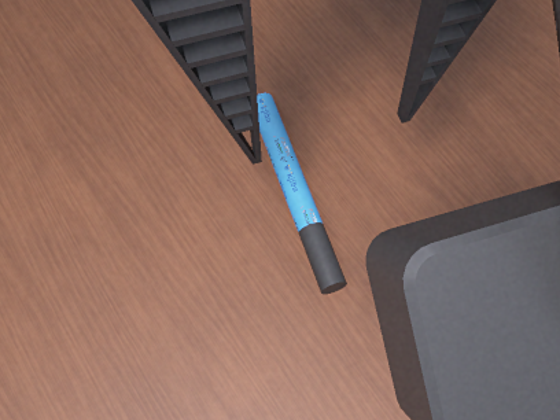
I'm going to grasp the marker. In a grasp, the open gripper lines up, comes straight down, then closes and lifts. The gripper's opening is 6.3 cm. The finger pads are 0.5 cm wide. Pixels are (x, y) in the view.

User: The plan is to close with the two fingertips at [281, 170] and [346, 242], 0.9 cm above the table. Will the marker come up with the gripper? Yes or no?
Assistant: No
